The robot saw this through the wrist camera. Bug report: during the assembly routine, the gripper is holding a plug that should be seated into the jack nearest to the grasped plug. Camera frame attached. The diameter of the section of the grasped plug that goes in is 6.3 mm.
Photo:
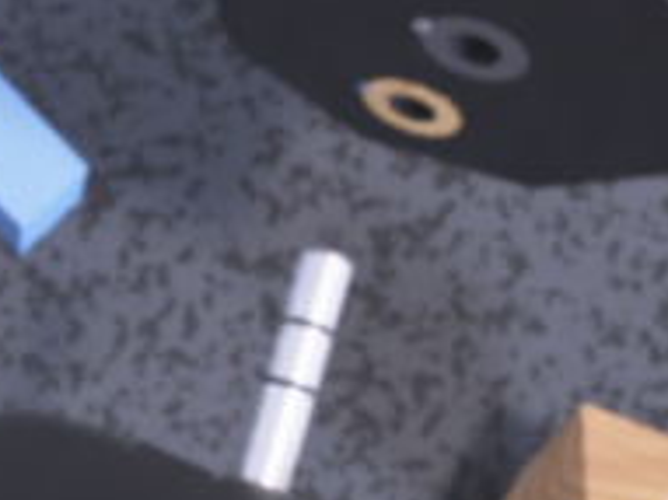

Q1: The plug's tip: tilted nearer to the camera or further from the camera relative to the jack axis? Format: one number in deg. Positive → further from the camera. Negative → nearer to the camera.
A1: -1
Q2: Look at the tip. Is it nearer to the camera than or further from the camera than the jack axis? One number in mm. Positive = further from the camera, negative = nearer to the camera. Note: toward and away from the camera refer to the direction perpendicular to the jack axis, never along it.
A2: -0.3
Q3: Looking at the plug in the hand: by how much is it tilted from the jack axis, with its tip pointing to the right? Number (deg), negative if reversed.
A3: -7
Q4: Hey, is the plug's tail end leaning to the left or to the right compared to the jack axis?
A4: right
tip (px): [327, 254]
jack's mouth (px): [411, 108]
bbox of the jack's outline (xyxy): [385, 93, 438, 122]
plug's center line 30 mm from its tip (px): [257, 491]
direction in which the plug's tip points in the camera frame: [0.29, -0.95, 0.09]
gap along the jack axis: 21.2 mm
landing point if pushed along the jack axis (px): [393, 100]
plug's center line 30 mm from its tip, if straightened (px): [230, 481]
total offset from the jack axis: 2.4 mm
